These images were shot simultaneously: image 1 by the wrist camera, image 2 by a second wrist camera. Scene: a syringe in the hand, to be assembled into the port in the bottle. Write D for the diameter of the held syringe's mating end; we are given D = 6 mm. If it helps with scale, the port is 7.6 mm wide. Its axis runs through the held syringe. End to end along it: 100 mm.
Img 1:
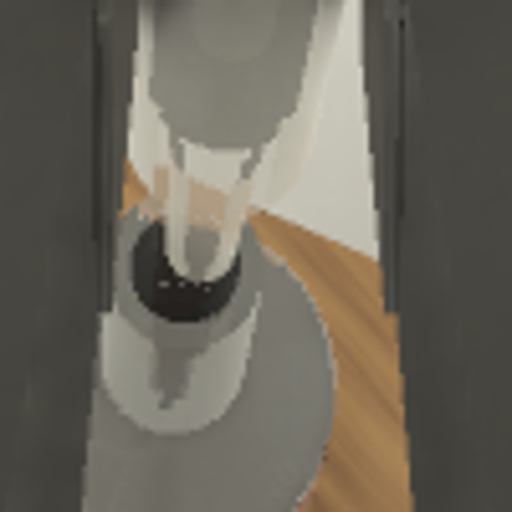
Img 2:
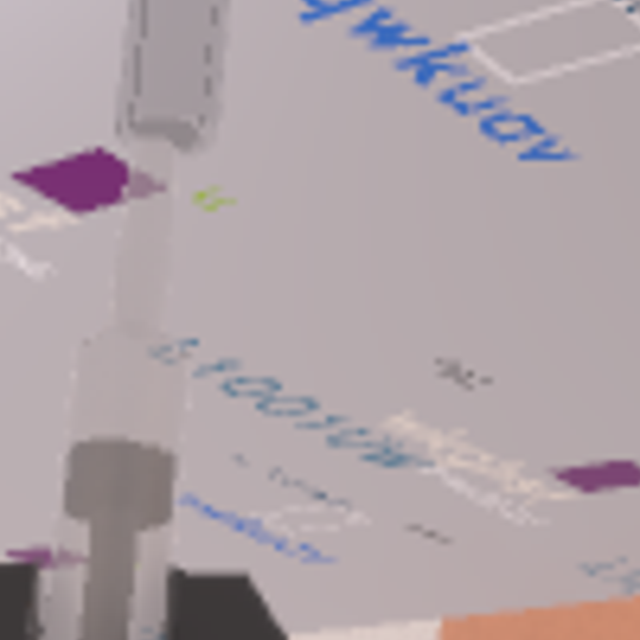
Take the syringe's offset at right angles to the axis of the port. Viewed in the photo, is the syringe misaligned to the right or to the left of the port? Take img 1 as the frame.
Right
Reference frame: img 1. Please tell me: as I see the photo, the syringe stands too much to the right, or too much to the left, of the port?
Too much to the right
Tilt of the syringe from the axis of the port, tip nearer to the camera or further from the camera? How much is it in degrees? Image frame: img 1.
0°
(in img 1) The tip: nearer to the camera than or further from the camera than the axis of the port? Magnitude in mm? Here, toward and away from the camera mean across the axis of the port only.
1 mm further
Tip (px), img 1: (201, 247)
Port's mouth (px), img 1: (185, 266)
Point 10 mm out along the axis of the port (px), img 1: (191, 218)
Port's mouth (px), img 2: (166, 134)
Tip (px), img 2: (154, 147)
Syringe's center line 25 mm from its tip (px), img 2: (131, 370)
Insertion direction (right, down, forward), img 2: [0.10, -0.92, 0.37]
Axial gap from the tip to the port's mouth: 1 mm
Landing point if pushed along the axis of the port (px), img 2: (155, 137)
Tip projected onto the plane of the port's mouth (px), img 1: (200, 252)
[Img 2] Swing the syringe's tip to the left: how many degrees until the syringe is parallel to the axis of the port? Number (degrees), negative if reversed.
0
